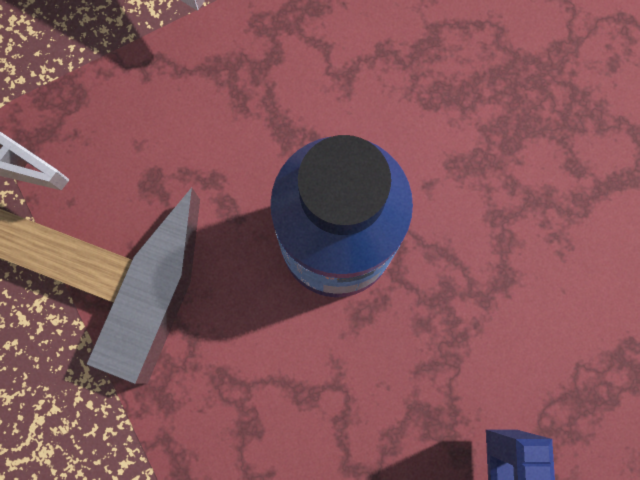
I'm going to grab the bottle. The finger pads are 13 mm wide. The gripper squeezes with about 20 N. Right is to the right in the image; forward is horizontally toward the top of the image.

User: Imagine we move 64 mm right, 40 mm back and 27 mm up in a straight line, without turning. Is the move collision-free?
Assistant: Yes.
